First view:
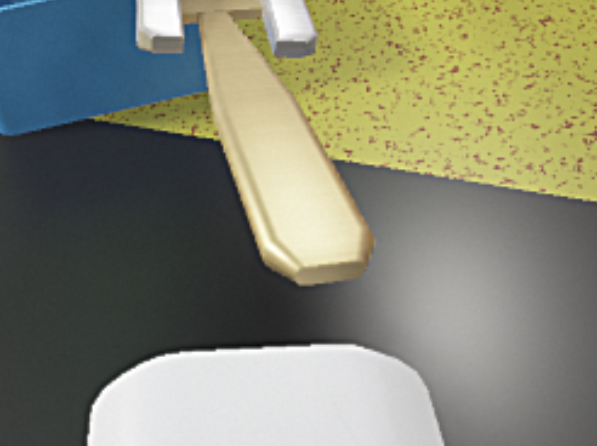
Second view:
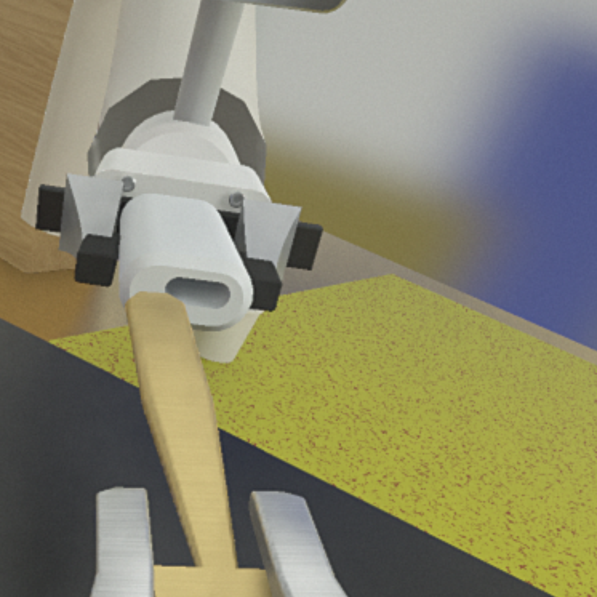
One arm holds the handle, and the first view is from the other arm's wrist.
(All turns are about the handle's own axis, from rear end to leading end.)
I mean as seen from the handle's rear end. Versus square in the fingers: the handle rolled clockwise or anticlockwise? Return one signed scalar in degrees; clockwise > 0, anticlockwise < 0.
5
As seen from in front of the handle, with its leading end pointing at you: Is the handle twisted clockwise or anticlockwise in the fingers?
anticlockwise
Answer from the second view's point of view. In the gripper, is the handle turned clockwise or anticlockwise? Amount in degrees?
clockwise, 5 degrees
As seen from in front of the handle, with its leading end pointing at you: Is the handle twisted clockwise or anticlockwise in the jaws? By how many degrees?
anticlockwise, 5 degrees
